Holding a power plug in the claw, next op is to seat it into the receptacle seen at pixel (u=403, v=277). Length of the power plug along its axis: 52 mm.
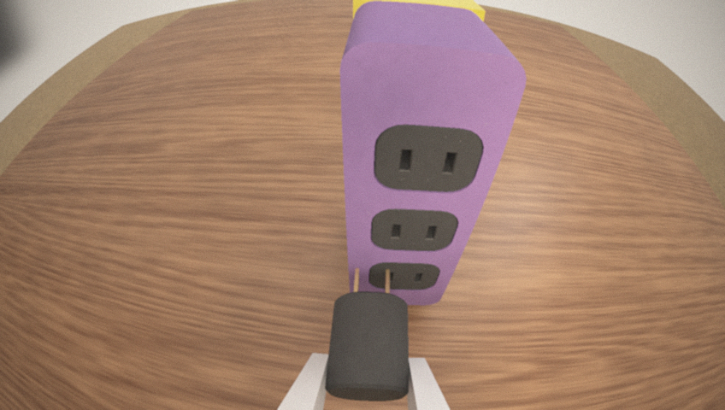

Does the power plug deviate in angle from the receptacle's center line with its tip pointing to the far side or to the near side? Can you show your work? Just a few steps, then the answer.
If it were straight, the power plug would be seen about 60° from end-on
It's seen about 57° from end-on
Its tail end leans 60 - 57 = 3° to the near side, so its tip points to the far side
Answer: far side
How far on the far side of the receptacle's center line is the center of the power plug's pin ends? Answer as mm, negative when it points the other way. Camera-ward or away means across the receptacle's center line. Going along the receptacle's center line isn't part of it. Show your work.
Tip at (372, 272), receptacle at (403, 277)
Gap along the axis ≈ 0.3 mm
Pushed straight in, it lands at (372, 271)
Its miss has a component of 5.9 px to the near side
Scale that way ≈ 1.15 px/mm
Offset = 5.9 / 1.15 = 5.1 mm
Answer: -5.1
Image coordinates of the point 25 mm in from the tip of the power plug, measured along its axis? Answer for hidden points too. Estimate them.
(370, 326)
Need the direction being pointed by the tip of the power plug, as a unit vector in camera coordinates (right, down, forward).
[0.06, -0.73, 0.68]
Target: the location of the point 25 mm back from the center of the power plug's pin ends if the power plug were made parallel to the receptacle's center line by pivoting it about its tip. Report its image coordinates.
(370, 327)
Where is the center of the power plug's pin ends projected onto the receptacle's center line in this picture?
(403, 278)
